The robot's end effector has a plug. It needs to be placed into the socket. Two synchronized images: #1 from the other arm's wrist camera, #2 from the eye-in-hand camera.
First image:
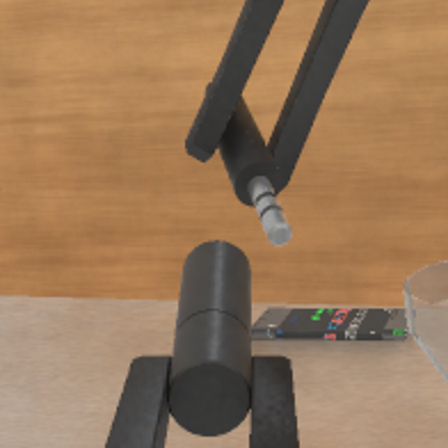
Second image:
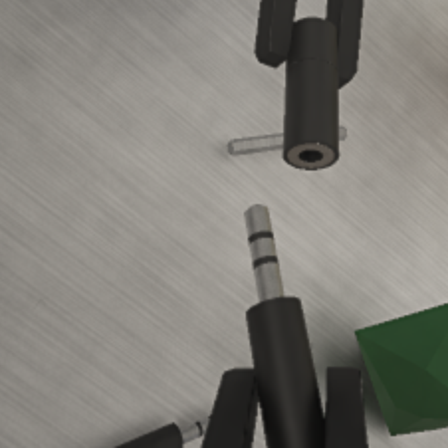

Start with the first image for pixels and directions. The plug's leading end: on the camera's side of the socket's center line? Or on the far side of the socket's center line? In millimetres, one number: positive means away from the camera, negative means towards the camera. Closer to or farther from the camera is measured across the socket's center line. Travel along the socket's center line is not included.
1
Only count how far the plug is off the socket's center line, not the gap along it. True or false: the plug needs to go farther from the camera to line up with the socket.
False
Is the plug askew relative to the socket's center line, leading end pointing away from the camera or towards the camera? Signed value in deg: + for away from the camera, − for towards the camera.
4.0
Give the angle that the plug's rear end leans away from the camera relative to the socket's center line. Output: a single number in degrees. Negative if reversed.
-4.0
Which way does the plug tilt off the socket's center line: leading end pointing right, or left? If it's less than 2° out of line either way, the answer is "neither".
right
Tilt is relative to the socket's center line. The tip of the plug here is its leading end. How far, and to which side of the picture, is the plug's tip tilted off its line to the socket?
12.3° to the right
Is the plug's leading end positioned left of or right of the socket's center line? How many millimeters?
8 mm right
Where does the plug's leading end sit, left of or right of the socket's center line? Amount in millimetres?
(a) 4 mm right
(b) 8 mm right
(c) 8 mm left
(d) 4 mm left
b
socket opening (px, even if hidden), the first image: (216, 272)
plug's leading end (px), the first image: (280, 236)
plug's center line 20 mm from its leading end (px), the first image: (249, 165)
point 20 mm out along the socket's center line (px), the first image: (221, 198)
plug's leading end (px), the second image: (255, 208)
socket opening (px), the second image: (311, 155)
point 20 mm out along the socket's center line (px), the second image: (309, 286)
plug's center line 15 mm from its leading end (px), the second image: (274, 315)
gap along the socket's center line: 10 mm
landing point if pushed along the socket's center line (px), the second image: (259, 143)
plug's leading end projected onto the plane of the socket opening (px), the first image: (283, 277)
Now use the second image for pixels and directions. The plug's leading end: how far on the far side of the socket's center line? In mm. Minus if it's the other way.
-3
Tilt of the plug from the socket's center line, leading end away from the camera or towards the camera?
towards
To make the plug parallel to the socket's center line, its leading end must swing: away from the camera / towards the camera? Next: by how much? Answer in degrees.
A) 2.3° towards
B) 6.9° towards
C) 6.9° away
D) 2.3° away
D
